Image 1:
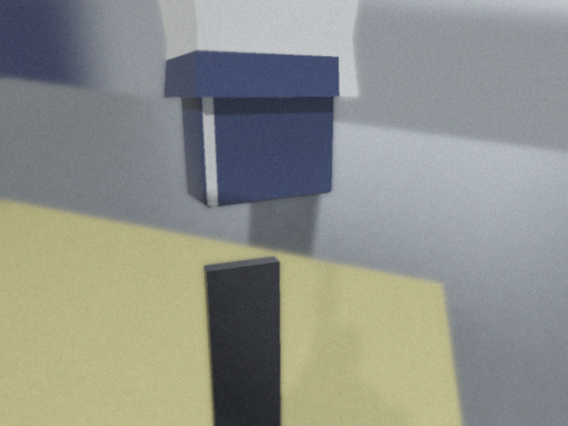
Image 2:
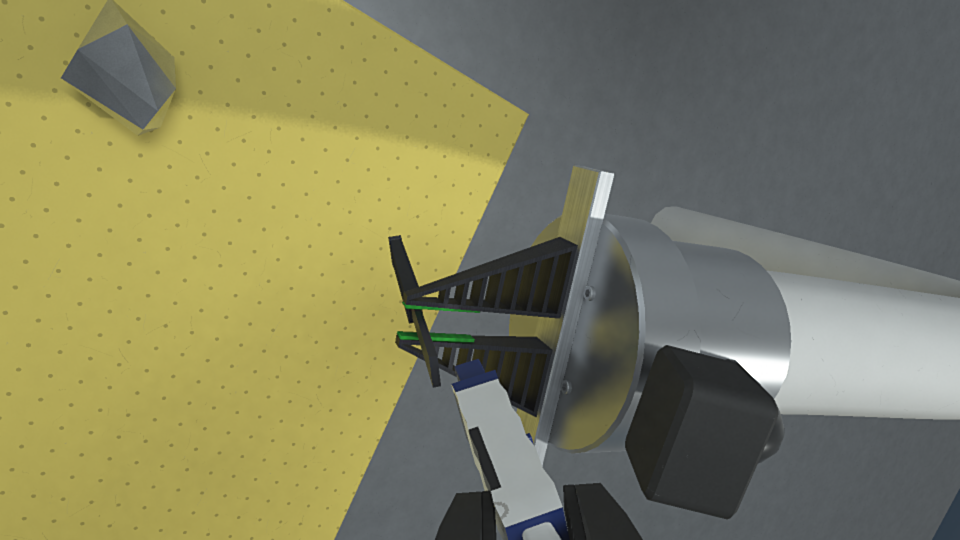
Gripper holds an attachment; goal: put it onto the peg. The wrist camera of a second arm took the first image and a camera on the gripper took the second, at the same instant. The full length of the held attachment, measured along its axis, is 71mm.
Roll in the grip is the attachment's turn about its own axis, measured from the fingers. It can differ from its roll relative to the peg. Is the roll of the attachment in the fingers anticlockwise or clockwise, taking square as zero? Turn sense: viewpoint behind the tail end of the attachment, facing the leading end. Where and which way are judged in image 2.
anticlockwise
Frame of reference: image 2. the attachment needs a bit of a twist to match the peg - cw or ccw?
cw
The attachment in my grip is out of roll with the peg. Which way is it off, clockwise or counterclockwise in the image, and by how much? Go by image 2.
Counterclockwise, by 8°.
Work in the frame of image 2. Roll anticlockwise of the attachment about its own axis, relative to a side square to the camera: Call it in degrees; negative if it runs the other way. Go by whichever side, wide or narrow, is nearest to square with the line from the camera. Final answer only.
-7
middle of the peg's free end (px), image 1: (242, 263)
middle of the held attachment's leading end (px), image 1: (260, 194)
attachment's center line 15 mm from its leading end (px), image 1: (257, 35)
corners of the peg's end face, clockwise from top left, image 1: (203, 264), (274, 255), (280, 261), (206, 271)
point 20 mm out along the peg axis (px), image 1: (236, 94)
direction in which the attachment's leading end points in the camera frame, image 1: [0.01, 0.97, 0.25]
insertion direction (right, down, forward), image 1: [0.01, 0.97, 0.25]
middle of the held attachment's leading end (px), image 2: (472, 384)
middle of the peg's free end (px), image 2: (435, 371)
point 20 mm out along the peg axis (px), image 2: (447, 412)
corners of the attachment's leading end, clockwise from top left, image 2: (453, 365), (478, 358), (490, 403), (465, 410)
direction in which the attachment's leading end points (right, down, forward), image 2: [-0.22, -0.31, 0.92]
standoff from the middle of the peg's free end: 10.2 mm
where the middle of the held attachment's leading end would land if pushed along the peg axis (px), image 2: (464, 365)
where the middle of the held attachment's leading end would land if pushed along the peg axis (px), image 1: (262, 288)
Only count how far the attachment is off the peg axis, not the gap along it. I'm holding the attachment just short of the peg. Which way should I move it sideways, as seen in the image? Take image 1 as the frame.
Left.
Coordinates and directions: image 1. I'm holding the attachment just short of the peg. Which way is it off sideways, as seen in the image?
Right.
